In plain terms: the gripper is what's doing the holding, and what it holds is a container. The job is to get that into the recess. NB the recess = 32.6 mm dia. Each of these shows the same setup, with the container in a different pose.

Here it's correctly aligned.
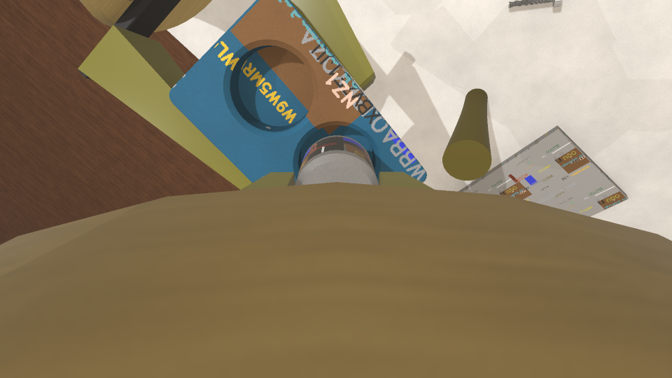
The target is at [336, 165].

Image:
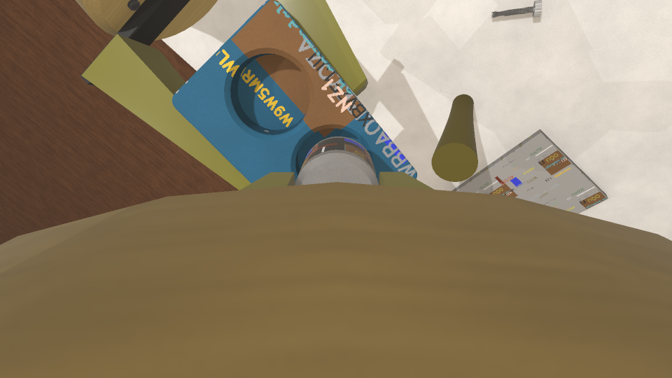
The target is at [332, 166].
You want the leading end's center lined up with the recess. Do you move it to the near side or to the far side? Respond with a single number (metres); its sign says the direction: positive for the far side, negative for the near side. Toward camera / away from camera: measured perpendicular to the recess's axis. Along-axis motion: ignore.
0.0017
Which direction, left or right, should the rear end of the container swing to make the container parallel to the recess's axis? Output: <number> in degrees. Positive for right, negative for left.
3.1
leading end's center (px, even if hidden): [338, 169]
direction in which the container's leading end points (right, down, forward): [0.03, -0.34, 0.94]

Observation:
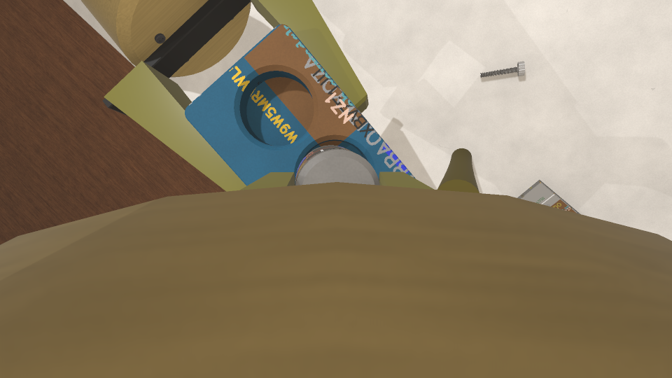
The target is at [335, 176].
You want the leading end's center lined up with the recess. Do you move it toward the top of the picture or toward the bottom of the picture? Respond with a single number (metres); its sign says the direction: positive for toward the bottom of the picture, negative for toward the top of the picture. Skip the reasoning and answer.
-0.0004
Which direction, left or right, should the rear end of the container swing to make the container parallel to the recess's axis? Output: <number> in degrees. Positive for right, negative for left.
-4.8
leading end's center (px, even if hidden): [330, 179]
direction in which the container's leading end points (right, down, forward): [-0.10, -0.18, 0.98]

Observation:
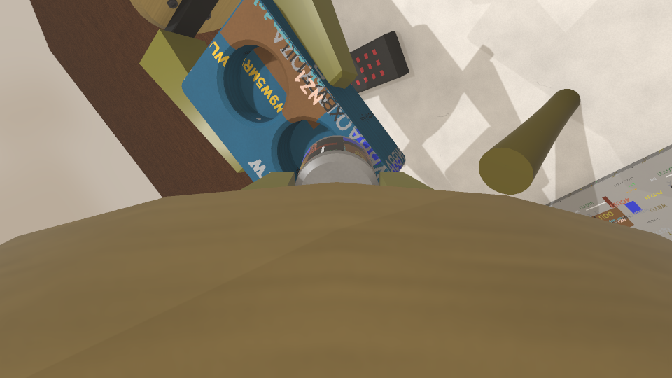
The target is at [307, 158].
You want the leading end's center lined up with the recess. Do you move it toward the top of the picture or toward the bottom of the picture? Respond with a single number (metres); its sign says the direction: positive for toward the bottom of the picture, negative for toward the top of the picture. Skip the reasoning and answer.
-0.0003
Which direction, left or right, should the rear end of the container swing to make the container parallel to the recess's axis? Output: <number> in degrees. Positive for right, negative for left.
-21.7
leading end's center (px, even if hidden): [336, 168]
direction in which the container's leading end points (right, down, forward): [0.00, -0.36, 0.93]

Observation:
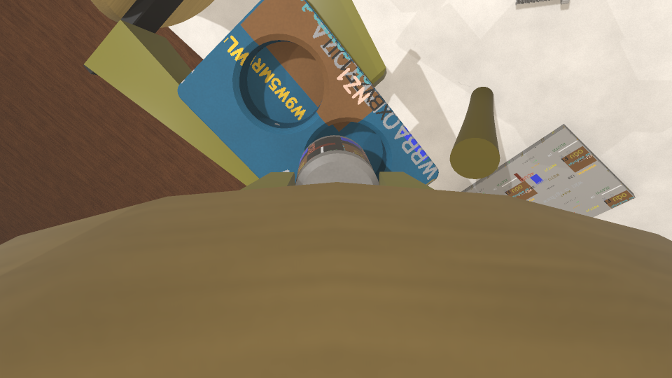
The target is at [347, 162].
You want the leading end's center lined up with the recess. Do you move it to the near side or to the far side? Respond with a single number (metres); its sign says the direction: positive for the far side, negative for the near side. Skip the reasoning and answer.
-0.0015
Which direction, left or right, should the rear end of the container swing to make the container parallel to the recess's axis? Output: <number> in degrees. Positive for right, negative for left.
-2.7
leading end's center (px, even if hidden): [333, 168]
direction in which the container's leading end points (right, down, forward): [-0.05, -0.36, 0.93]

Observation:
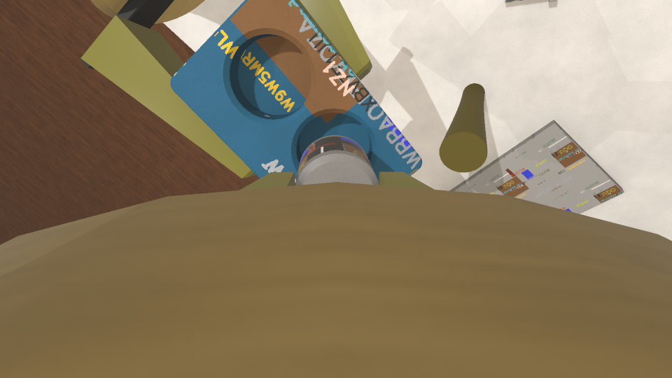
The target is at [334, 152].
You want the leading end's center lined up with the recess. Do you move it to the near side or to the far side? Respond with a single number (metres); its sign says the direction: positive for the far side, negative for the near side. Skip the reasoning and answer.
-0.0041
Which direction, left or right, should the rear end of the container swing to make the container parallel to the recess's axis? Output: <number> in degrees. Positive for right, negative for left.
-2.3
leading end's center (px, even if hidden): [334, 168]
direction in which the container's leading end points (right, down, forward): [-0.04, -0.36, 0.93]
